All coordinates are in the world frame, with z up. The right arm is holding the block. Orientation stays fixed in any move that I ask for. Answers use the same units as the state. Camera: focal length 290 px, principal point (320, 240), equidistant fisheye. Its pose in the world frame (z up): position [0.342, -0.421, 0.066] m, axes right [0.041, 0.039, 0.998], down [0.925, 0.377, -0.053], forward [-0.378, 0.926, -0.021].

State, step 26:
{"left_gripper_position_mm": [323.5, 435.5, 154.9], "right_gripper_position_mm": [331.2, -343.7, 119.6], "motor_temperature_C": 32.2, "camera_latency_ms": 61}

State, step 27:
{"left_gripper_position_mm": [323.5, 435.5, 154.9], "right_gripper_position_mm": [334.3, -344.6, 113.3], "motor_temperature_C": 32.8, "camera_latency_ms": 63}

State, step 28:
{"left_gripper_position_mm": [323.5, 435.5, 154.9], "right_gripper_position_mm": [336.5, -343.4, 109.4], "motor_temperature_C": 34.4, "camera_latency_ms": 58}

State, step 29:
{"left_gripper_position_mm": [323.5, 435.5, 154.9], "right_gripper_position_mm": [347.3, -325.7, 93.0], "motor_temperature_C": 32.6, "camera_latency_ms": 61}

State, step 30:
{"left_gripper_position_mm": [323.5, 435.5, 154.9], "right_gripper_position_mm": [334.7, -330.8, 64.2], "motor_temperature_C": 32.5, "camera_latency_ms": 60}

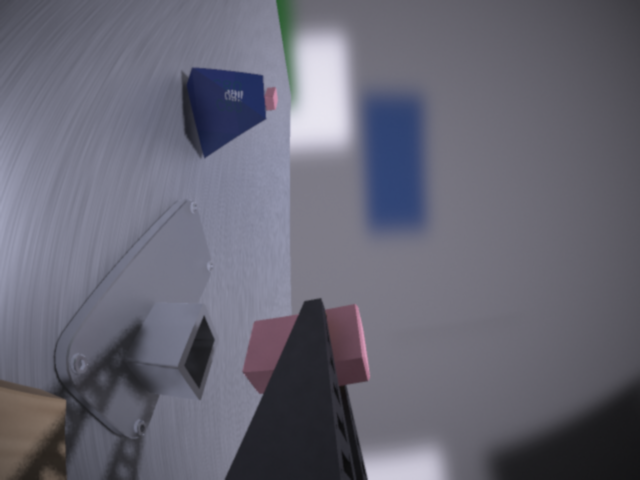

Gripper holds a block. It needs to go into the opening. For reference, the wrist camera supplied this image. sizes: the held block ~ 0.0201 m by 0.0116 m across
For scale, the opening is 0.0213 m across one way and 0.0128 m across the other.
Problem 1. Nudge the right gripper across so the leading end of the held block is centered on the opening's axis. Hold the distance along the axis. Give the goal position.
[333.7, -331.4, 64.2]
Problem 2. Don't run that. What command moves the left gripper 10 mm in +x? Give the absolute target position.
[333.5, 435.5, 154.9]
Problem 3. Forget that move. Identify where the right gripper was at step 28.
[336.5, -343.4, 109.4]
